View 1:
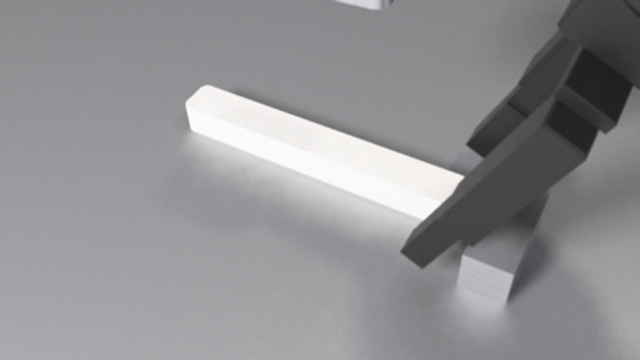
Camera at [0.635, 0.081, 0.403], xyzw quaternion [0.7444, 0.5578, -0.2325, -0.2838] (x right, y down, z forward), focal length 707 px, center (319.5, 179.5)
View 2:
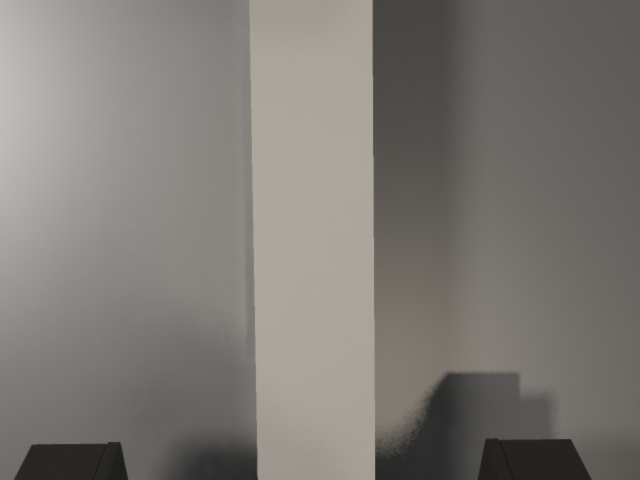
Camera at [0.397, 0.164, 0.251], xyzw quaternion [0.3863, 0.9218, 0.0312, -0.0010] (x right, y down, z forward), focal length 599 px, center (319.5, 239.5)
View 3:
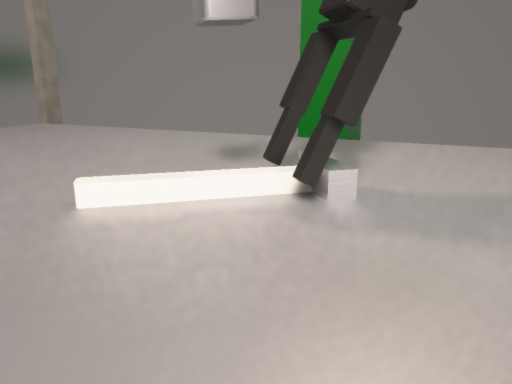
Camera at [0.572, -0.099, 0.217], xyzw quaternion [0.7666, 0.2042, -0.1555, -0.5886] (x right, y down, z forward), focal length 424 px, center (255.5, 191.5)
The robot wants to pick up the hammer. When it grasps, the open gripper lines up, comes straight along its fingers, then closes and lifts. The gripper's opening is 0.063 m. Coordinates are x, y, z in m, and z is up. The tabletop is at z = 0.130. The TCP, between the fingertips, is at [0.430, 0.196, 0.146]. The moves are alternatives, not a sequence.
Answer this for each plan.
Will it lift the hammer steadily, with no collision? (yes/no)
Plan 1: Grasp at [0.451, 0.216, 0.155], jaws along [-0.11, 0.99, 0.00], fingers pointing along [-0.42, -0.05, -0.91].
no
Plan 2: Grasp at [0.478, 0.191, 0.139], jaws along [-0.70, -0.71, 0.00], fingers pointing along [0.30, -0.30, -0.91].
yes
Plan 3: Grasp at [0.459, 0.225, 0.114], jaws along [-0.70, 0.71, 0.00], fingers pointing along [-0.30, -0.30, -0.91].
no
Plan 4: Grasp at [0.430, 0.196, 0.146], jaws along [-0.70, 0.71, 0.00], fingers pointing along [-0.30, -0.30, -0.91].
yes
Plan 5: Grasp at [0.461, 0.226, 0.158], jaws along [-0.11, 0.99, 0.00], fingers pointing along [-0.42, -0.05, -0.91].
no
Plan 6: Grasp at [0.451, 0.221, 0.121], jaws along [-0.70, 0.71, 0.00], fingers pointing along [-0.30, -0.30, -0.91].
no
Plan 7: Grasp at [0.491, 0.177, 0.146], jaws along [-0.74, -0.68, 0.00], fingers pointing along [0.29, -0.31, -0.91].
no
